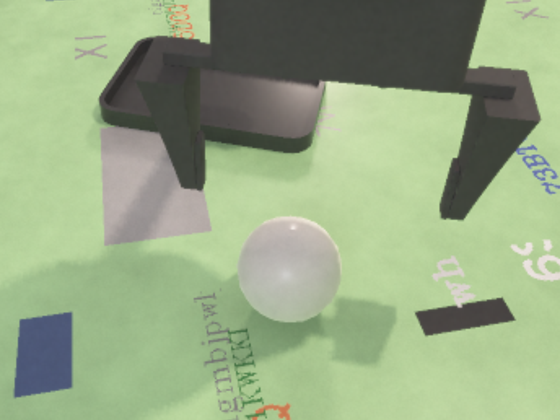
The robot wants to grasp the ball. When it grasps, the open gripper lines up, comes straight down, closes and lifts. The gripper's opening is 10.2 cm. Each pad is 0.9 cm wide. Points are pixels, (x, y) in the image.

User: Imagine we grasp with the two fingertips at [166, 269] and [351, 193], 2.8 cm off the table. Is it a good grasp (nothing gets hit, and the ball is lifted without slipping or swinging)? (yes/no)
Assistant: no
